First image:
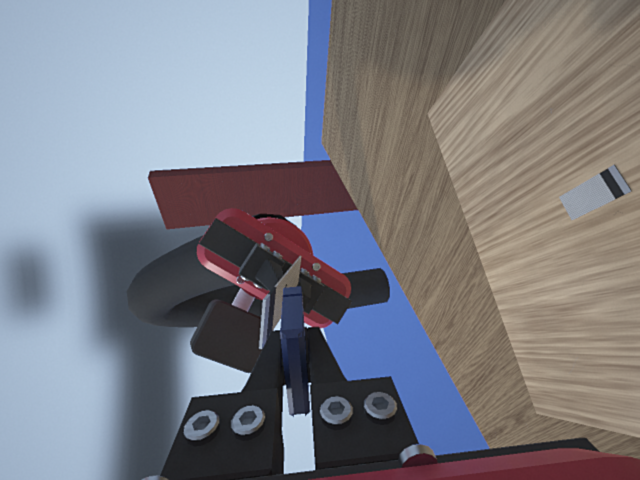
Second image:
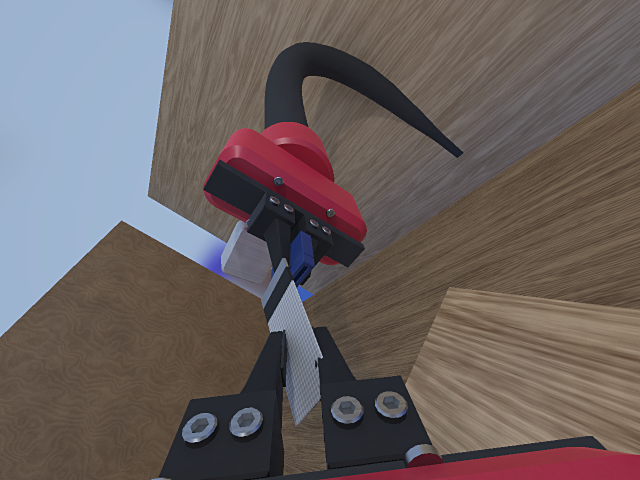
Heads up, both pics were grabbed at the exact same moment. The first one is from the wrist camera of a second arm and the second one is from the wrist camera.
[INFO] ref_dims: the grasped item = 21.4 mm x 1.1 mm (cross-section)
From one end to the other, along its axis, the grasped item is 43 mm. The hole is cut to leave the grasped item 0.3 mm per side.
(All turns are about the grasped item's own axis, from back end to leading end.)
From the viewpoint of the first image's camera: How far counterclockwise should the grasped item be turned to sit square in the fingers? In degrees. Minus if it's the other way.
-29
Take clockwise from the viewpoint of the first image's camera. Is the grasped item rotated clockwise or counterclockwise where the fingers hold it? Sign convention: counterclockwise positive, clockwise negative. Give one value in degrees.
29
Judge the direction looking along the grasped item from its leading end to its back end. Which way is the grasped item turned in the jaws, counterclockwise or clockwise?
Counterclockwise
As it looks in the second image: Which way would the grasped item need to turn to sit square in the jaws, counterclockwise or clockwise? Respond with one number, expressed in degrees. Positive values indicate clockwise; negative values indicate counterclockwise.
-29
